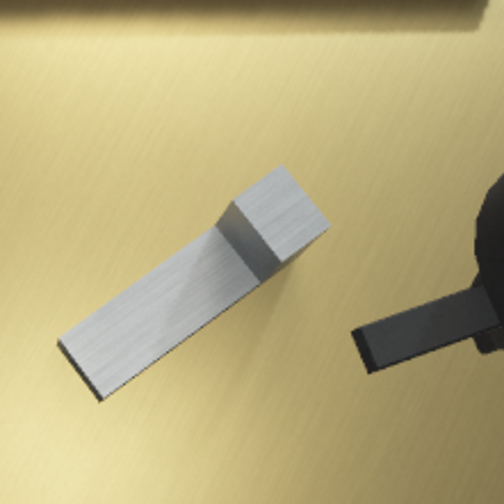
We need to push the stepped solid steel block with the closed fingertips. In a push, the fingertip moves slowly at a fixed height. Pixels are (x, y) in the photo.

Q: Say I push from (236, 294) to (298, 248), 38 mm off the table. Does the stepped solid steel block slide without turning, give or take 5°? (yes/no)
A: no

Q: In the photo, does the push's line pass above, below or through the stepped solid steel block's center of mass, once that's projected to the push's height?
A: Below it

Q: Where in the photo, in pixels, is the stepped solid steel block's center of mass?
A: (209, 273)

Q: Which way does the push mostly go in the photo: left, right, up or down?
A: right
